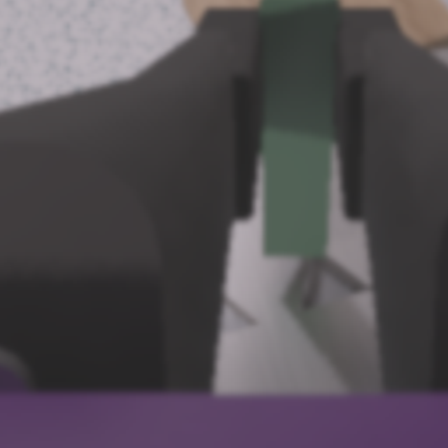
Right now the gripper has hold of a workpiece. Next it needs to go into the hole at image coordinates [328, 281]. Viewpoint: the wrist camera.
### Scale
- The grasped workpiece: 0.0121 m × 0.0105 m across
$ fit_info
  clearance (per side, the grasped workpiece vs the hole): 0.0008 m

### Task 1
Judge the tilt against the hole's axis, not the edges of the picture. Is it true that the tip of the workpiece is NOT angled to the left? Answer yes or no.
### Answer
no
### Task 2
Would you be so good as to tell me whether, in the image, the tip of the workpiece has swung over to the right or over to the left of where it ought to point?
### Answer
It has swung 3° over to the left.
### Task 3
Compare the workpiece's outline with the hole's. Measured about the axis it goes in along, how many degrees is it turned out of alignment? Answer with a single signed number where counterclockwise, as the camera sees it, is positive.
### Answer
-18 degrees
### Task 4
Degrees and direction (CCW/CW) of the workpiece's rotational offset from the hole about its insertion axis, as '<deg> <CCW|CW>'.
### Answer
18 CW
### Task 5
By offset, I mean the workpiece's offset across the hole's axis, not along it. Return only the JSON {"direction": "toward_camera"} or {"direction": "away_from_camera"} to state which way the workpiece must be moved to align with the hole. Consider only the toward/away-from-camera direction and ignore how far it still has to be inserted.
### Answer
{"direction": "toward_camera"}
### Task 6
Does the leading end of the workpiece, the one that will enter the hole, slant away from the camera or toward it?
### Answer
toward
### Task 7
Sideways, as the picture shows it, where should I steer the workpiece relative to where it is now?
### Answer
Further right
